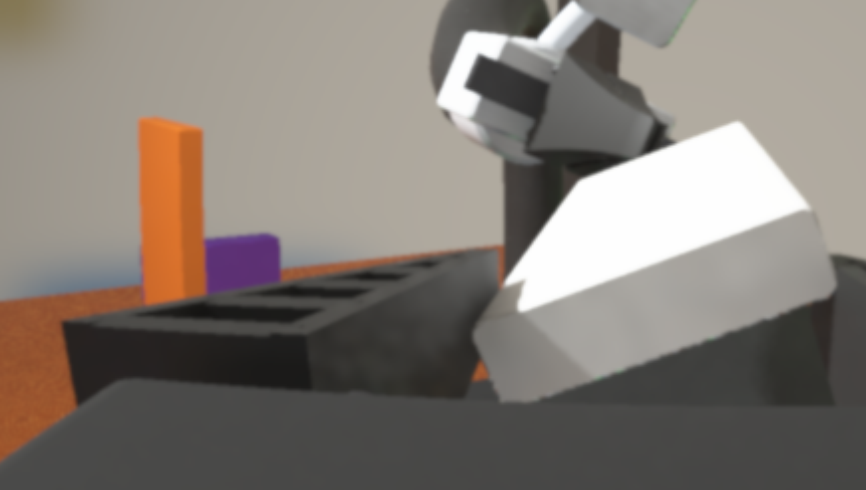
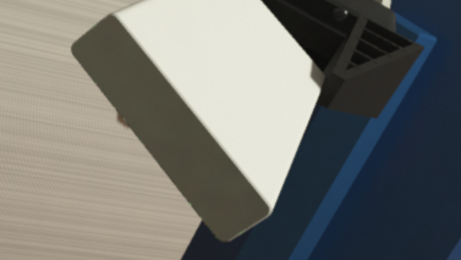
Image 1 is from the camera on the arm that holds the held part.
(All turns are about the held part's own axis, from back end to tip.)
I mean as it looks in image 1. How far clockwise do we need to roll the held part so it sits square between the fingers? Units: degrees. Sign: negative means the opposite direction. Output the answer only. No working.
21
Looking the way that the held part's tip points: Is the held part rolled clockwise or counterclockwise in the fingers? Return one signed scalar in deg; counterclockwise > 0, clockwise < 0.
21
